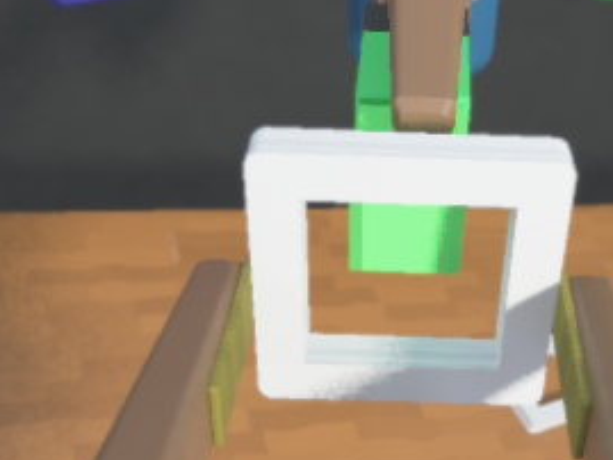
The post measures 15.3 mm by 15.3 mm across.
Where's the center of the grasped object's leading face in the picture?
(405, 261)

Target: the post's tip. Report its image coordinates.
(406, 239)

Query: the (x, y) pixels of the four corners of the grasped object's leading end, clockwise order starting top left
(251, 126), (570, 137), (535, 374), (265, 366)

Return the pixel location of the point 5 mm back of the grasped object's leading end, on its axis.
(405, 285)

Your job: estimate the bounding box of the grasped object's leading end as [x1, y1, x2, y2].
[251, 126, 570, 374]

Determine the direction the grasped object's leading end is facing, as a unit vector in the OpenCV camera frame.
[-0.01, -0.56, 0.83]

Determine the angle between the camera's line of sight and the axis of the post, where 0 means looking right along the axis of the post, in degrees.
41 degrees

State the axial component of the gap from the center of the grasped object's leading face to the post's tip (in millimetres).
7.6 mm

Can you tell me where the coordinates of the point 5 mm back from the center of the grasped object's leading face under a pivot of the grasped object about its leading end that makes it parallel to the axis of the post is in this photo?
(404, 288)

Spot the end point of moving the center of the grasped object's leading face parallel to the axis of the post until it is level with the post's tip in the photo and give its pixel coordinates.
(407, 221)

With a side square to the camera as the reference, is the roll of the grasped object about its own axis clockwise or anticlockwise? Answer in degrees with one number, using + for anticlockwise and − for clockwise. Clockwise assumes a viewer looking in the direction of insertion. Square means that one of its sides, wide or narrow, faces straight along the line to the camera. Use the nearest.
-1

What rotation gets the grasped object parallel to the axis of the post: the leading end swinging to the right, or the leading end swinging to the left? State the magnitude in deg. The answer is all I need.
right, 1 degree

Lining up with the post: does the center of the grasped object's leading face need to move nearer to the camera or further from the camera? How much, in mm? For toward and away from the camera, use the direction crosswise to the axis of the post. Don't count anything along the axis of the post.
further, 3.1 mm

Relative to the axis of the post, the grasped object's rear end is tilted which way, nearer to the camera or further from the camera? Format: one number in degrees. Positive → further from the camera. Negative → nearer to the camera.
-7

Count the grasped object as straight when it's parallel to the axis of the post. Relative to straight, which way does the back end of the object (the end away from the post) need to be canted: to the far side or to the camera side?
Far side

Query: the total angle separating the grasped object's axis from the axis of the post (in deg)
7 degrees
